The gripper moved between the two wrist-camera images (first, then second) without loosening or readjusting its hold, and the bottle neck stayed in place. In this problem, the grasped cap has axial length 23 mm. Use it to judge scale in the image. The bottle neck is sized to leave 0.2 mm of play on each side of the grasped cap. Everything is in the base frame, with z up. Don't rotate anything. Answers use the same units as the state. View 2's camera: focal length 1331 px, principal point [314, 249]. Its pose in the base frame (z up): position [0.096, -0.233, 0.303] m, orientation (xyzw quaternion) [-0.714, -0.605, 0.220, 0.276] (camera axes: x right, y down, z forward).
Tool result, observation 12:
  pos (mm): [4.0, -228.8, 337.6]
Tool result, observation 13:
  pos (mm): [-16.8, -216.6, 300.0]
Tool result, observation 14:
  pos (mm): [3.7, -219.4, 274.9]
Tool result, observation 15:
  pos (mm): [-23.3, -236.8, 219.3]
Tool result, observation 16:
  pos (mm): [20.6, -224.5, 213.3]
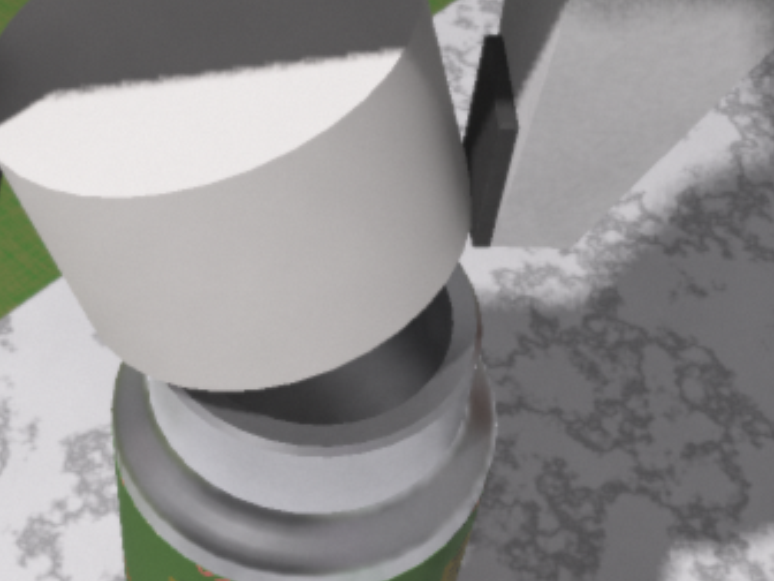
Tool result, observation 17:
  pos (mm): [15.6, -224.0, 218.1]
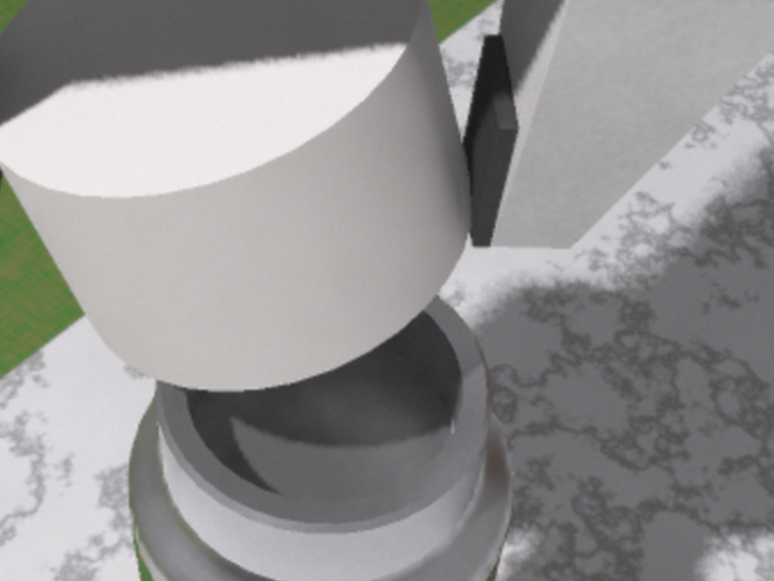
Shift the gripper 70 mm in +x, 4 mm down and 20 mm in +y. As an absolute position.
[85.6, -204.0, 214.1]
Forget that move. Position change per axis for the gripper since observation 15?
[38.9, 12.8, -1.2]
